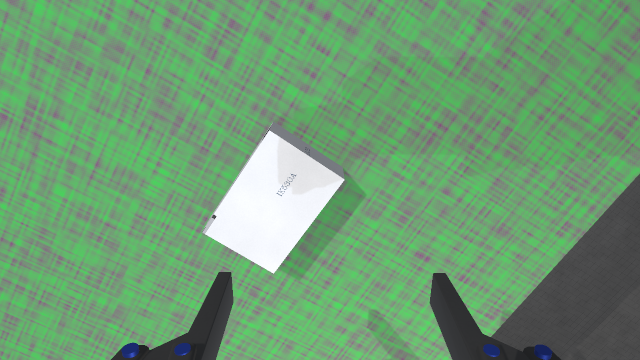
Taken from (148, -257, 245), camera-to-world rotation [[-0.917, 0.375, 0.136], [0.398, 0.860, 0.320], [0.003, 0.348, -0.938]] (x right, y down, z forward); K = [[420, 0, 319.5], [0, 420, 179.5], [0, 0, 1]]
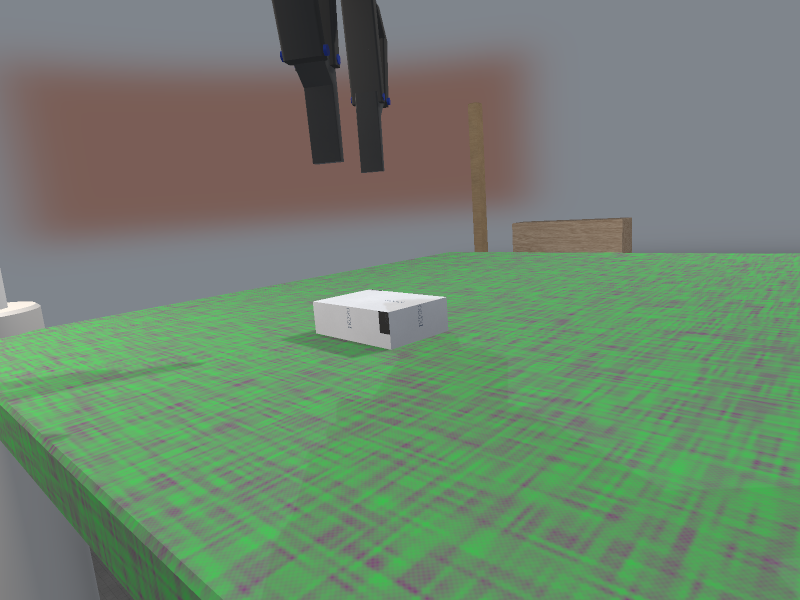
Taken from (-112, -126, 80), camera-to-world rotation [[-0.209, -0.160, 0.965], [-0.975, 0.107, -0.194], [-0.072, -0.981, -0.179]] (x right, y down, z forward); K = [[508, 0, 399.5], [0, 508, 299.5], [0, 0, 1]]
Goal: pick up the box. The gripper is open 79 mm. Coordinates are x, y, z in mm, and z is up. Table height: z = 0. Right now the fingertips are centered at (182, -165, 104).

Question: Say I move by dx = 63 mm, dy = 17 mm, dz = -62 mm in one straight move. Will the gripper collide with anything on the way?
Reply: No

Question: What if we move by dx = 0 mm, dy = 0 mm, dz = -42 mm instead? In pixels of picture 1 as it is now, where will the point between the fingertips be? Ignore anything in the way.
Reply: (329, 237)

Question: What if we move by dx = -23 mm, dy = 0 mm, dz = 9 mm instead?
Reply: (391, 280)

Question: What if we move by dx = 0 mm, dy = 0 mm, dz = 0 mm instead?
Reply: (332, 288)

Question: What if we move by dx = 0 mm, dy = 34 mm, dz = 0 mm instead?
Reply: (362, 349)

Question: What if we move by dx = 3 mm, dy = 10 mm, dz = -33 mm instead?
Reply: (331, 266)

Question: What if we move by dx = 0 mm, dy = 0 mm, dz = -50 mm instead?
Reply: (329, 230)

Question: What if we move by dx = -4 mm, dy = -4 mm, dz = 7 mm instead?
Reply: (338, 287)
